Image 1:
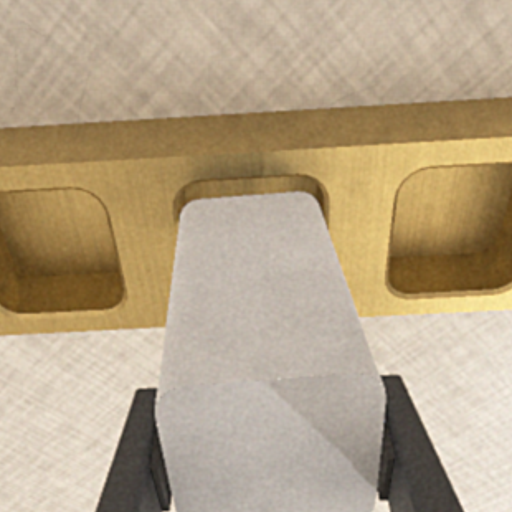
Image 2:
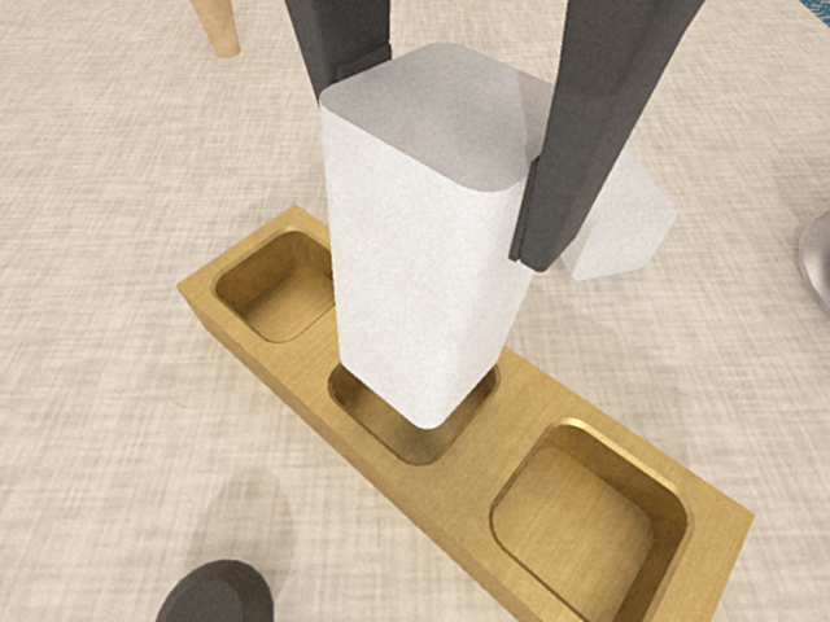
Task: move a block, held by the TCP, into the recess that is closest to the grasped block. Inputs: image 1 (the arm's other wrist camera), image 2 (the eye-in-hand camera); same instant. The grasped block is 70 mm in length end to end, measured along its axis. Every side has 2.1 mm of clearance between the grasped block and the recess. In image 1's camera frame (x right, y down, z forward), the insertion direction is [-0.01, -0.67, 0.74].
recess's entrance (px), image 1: (253, 247)
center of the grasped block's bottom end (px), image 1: (252, 260)
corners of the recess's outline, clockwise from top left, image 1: (173, 185), (326, 176), (321, 301), (191, 307)
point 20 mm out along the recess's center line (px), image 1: (254, 291)
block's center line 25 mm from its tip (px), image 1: (258, 312)
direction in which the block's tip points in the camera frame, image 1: [-0.04, -0.60, 0.80]
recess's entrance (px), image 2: (414, 378)
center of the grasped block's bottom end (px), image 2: (420, 353)
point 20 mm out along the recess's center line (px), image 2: (414, 342)
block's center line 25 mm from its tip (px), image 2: (430, 294)
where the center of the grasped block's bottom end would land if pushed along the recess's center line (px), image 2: (420, 371)
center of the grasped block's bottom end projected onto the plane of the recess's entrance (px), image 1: (251, 238)

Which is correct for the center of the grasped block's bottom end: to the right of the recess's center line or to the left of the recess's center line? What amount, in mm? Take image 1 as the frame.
left, 0.2 mm

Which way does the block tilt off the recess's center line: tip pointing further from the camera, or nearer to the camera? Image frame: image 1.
further

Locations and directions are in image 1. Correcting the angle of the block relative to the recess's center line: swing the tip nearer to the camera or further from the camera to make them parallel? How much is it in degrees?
nearer, 5.7°

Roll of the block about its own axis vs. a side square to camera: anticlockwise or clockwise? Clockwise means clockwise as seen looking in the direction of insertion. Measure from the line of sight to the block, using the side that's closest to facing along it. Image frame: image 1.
clockwise

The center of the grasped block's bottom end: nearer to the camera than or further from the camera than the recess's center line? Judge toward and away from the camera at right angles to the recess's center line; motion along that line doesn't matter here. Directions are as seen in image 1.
nearer

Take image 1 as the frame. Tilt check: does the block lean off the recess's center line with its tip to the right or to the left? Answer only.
left

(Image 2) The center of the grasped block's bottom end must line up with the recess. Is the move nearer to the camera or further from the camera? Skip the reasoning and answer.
nearer

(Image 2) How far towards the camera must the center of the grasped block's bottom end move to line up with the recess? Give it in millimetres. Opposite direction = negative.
+2.2

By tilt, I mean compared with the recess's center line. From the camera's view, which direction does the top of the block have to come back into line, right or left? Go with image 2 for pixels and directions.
Left

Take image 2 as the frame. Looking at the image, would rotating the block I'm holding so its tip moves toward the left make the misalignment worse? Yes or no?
Yes
